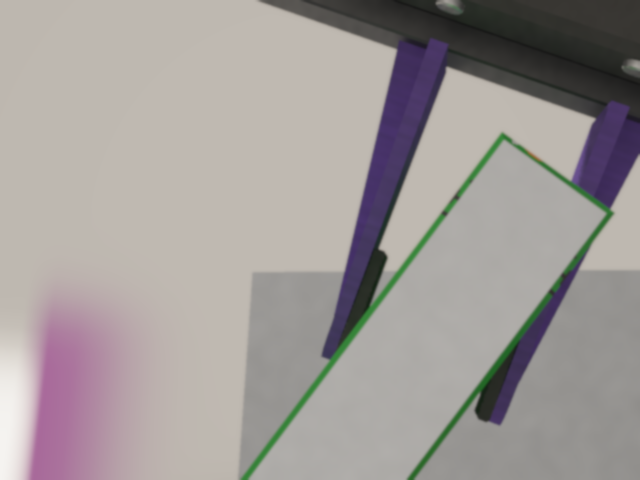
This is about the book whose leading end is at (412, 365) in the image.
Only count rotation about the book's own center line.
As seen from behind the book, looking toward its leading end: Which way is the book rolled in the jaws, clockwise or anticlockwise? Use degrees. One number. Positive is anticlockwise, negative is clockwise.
16

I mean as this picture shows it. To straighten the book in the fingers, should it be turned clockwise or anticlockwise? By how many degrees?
16° anticlockwise

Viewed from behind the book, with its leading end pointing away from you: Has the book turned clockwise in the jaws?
no

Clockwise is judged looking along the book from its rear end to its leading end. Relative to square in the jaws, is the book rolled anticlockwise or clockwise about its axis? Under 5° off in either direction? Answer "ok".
anticlockwise
